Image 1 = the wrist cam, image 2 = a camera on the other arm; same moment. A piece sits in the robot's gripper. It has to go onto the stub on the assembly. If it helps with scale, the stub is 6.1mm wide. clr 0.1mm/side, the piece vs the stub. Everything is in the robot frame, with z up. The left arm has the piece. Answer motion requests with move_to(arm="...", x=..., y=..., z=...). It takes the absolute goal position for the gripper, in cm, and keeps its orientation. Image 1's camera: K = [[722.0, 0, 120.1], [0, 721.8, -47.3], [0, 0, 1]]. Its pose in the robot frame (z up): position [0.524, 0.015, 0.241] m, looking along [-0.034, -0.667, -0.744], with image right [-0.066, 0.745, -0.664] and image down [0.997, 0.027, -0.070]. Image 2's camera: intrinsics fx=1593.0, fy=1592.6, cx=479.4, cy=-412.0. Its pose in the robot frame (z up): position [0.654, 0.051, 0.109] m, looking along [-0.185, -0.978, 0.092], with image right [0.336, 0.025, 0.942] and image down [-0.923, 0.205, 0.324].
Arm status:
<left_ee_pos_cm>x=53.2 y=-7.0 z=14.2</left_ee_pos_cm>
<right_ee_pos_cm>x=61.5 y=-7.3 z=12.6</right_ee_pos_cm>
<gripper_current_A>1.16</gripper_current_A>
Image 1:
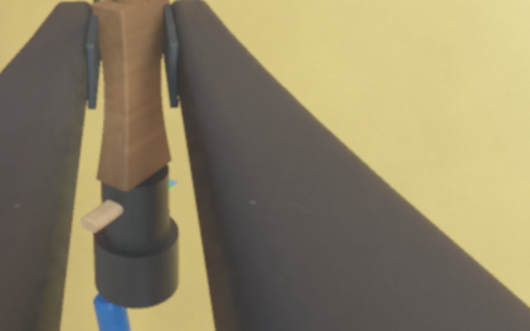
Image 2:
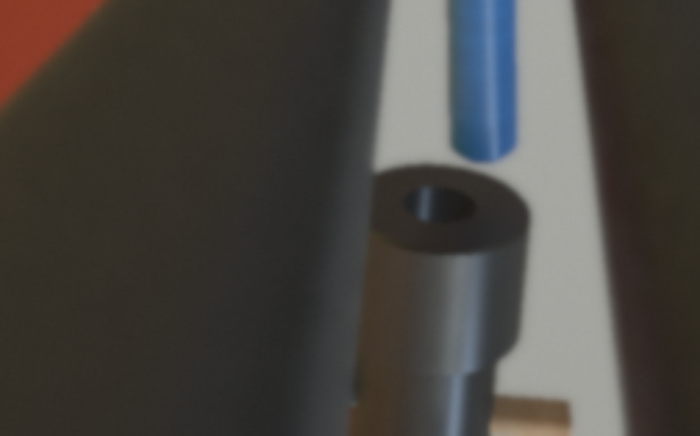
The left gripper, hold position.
move_to(arm="left", x=53.2, y=-7.0, z=14.2)
